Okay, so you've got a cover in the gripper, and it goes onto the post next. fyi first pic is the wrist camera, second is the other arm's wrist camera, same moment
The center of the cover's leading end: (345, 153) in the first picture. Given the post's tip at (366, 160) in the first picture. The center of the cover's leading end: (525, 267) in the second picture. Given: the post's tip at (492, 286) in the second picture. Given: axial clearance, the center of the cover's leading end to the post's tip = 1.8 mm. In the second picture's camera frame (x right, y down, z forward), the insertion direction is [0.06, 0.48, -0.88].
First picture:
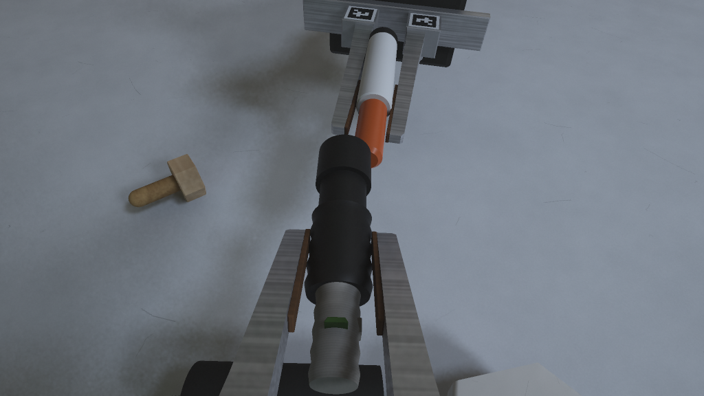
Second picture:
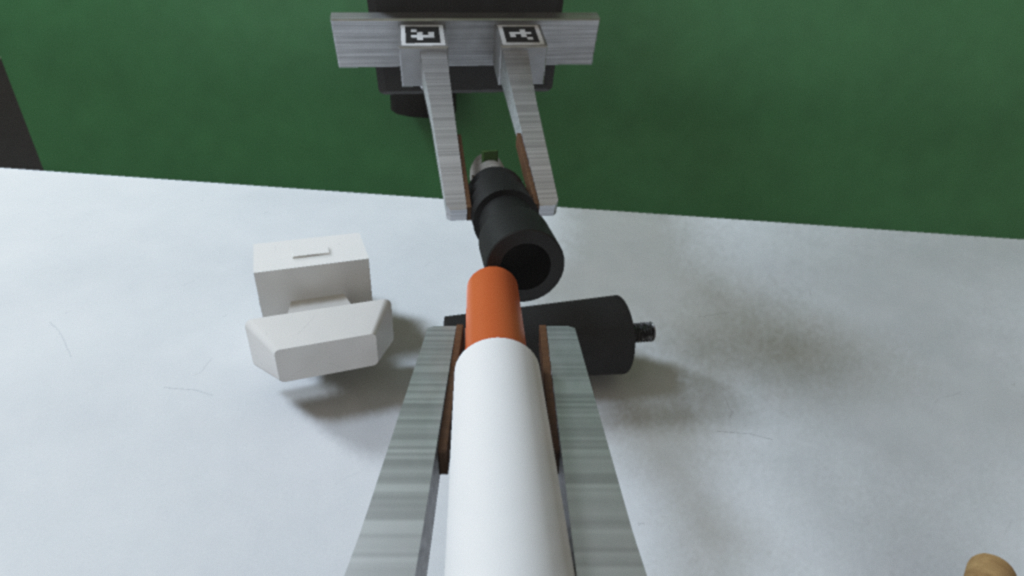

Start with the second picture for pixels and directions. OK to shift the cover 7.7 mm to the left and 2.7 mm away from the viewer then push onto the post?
No. Swing the cover's back end 6° to the right, pivoting on its leading end. Then make that move, and push it straight on.
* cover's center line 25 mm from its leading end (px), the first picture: (342, 211)
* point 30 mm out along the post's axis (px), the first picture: (356, 229)
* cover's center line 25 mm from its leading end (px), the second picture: (508, 225)
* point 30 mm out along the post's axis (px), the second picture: (489, 232)
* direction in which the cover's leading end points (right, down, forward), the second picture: [0.16, 0.46, -0.87]
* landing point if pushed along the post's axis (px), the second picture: (526, 270)
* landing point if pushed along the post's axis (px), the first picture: (345, 150)

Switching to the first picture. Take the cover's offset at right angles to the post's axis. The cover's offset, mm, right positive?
-7.6 mm

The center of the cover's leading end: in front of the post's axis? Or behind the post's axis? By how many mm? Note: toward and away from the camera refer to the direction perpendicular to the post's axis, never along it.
2.9 mm in front

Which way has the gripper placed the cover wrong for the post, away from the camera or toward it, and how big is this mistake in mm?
Toward the camera, 2.9 mm.
